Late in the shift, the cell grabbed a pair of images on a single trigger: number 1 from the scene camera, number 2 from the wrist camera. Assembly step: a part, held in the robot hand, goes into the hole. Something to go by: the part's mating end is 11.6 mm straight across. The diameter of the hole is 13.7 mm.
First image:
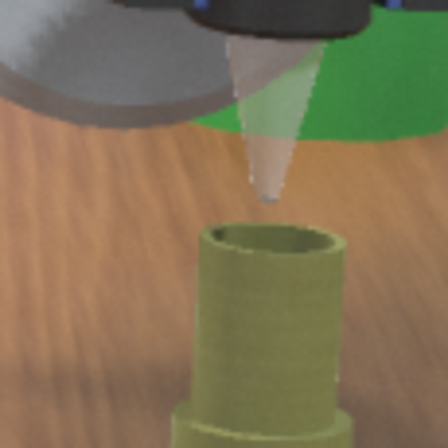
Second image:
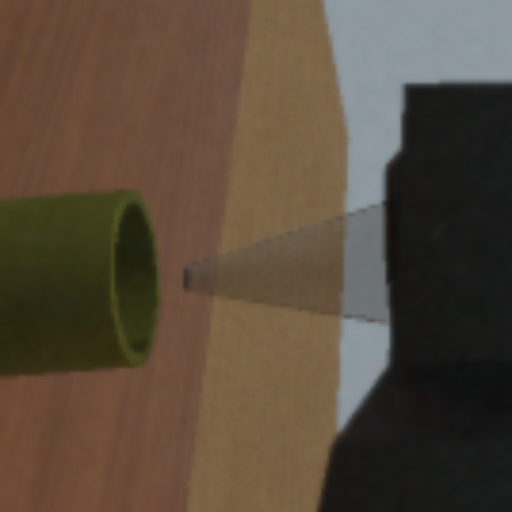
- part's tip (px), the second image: [186, 278]
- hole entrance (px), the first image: [273, 238]
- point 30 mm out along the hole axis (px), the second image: [466, 252]
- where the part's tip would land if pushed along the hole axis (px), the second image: [139, 282]
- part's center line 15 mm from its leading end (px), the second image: [349, 266]
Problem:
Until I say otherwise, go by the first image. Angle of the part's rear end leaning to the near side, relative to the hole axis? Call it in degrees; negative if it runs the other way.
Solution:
0
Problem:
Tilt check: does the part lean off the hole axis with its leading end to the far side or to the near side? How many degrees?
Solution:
0°
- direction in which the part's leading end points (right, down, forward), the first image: [-0.08, 0.92, 0.38]
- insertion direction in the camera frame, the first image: [-0.08, 0.92, 0.38]
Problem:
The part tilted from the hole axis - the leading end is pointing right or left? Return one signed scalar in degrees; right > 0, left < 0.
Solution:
0
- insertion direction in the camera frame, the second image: [-1.00, 0.07, -0.02]
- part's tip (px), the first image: [266, 199]
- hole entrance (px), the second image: [136, 277]
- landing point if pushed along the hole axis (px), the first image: [264, 238]
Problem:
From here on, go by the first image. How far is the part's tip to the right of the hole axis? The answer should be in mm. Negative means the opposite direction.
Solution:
-1.0
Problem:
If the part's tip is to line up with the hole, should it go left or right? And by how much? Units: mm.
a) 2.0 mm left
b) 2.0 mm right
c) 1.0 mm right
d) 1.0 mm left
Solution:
c
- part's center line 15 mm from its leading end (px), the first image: [274, 61]
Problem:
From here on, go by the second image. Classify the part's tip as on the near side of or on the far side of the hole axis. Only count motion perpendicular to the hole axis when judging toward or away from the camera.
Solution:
far side
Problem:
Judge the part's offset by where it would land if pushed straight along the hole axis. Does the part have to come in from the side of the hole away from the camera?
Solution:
Yes
